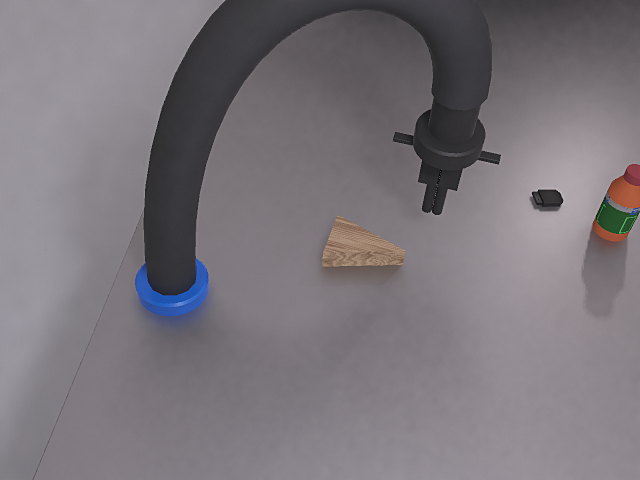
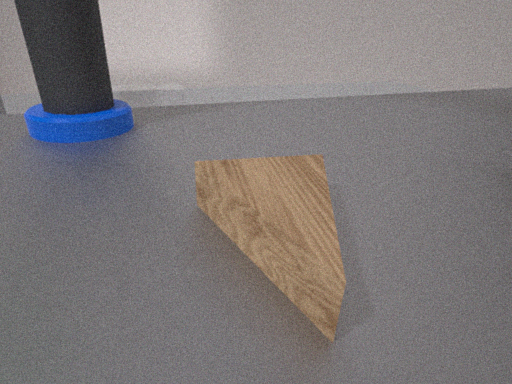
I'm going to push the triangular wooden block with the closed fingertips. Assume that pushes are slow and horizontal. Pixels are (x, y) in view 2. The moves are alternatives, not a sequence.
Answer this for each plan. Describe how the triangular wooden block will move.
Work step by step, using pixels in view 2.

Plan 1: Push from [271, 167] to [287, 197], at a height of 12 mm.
Center of mass: [277, 207]
Looking along the push, its line passes 8 mm left of the center of mass.
Pushing on the left turns it clockwise.
Answer: It slides, and turns clockwise by about 10° (seen from above).

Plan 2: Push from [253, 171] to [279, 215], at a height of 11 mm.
Center of mass: [277, 207]
The line of the push goes through the center of mass.
That leaves almost no lever to turn it.
Answer: It slides along with almost no turn.

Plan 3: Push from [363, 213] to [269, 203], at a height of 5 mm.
Center of mass: [277, 207]
Looking along the push, its line passes 18 mm right of the center of mass.
Pushing on the right turns it counterclockwise.
Answer: It slides, and turns counterclockwise by about 40° (seen from above).

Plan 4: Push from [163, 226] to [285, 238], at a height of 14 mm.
Center of mass: [277, 207]
Looking along the push, its line passes 25 mm right of the center of mass.
Pushing on the right turns it counterclockwise.
Answer: It slides, and turns counterclockwise by about 25° (seen from above).

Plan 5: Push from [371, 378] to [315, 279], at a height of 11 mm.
Center of mass: [277, 207]
The line of the push goes through the center of mass.
That leaves almost no lever to turn it.
Answer: It slides along with almost no turn.

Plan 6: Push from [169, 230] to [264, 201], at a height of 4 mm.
Center of mass: [277, 207]
Looking along the push, its line passes 22 mm left of the center of mass.
Pushing on the left turns it clockwise.
Answer: It slides, and turns clockwise by about 40° (seen from above).
